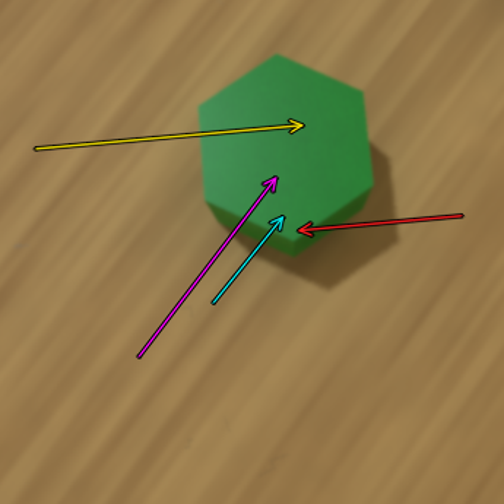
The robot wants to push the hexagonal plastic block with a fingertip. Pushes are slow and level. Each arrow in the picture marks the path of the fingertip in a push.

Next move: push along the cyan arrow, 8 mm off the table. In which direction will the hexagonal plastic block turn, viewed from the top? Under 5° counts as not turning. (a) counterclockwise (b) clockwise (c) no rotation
a
